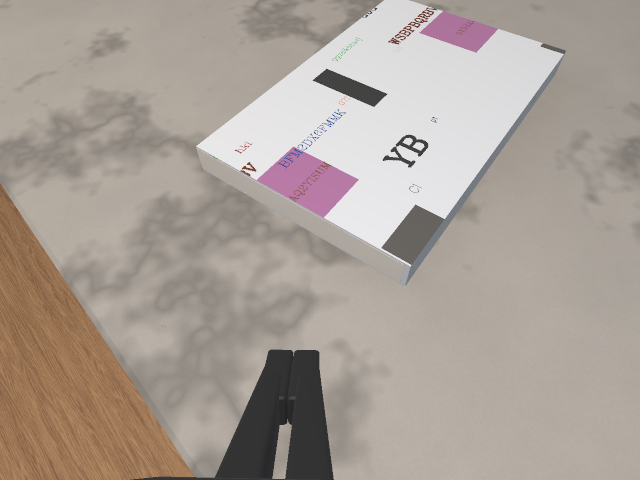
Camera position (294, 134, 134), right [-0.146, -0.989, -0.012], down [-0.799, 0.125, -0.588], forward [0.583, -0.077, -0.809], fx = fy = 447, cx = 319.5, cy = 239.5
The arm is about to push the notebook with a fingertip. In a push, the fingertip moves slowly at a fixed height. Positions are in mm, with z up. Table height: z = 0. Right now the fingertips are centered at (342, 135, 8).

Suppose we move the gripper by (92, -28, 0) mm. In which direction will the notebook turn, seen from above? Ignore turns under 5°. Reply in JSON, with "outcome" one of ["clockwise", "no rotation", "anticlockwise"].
{"outcome": "clockwise"}

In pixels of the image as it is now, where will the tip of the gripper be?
(336, 141)

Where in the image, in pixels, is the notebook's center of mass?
(396, 106)

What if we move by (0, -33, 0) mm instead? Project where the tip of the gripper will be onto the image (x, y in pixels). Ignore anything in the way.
(404, 345)

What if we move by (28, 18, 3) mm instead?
(227, 281)
